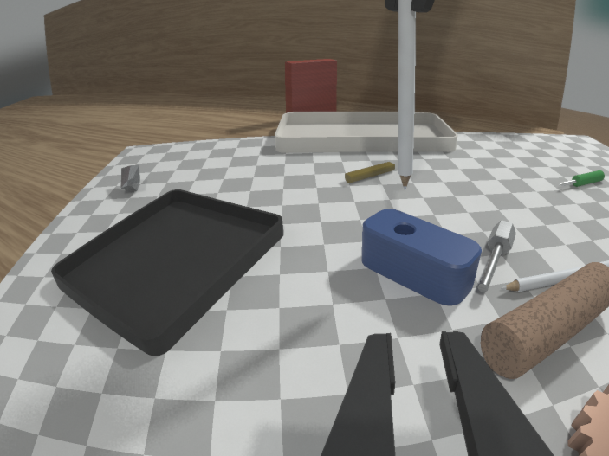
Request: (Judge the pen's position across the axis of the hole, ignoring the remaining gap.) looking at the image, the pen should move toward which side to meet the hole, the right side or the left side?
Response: the right side
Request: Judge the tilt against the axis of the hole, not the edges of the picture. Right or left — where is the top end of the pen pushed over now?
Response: It is pushed over to the left.
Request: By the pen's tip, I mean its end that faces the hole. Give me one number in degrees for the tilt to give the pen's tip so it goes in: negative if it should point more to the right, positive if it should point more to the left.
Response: +3°
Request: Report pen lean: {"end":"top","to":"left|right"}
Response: {"end":"top","to":"left"}
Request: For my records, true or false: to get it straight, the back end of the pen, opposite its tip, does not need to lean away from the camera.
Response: False
